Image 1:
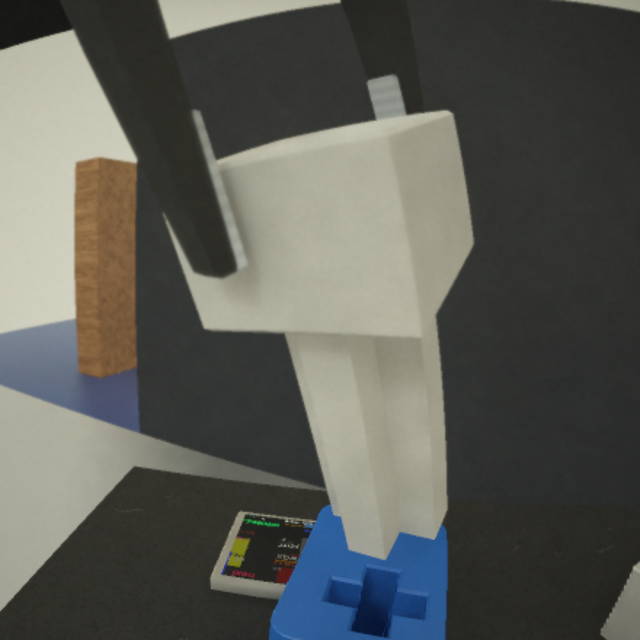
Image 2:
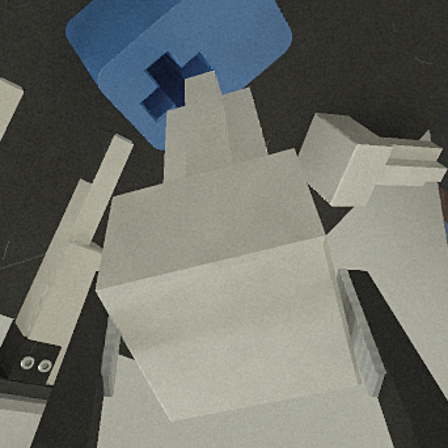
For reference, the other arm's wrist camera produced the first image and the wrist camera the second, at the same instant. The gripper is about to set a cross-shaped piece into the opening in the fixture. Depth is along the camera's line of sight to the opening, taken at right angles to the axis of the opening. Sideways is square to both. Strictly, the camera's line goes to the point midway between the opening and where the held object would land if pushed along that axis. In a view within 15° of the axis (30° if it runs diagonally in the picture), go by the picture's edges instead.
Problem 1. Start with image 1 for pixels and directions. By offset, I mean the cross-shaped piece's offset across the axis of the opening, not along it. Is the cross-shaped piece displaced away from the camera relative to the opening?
Yes

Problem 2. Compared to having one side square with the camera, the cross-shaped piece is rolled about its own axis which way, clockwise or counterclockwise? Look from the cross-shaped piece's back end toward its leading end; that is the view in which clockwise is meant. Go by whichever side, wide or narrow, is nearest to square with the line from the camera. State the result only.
Clockwise

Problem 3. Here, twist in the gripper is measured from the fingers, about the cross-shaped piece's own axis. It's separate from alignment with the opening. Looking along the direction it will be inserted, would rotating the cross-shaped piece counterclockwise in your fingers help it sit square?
No

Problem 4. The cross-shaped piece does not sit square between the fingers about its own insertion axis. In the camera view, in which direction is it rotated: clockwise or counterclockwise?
Counterclockwise

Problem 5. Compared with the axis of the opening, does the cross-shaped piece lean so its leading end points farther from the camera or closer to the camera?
Farther

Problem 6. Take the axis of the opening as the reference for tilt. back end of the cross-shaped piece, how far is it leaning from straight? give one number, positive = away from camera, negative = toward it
-18.9°

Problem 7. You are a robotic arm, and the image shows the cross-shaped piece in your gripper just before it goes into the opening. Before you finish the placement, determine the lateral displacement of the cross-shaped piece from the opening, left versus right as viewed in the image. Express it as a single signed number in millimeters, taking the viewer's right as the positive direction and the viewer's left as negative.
-2.0 mm

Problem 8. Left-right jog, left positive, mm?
-2.0 mm

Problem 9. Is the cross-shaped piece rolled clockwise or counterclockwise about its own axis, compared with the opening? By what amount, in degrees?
16.5 degrees clockwise

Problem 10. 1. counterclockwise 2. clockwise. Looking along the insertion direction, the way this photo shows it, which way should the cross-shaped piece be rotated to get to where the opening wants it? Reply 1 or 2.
1

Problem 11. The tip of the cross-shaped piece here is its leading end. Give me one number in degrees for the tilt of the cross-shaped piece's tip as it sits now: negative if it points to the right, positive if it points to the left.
-11.9°

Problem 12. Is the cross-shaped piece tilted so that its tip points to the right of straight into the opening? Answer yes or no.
yes

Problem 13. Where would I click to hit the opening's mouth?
(377, 597)

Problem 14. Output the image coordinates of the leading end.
(389, 515)

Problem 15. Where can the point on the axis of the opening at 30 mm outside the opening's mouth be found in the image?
(394, 524)

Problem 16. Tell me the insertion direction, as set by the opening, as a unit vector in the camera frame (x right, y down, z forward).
[-0.03, 0.96, 0.28]

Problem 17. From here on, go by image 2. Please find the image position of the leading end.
(211, 110)

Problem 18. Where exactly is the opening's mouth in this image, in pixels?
(179, 87)

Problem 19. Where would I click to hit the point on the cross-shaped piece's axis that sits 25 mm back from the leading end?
(215, 144)

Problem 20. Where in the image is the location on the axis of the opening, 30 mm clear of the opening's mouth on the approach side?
(207, 117)

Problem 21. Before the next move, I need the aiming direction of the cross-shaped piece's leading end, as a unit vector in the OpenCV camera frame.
[0.00, -0.50, 0.87]

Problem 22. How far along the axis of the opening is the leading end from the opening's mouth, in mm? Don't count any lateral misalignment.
31.0 mm

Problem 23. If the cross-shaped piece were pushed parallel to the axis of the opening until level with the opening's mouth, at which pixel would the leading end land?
(181, 80)

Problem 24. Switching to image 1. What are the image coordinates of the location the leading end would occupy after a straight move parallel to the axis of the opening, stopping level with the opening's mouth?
(373, 591)

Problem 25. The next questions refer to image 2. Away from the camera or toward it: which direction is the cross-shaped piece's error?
Toward the camera.

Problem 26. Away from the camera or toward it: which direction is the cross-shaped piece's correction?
Away from the camera.
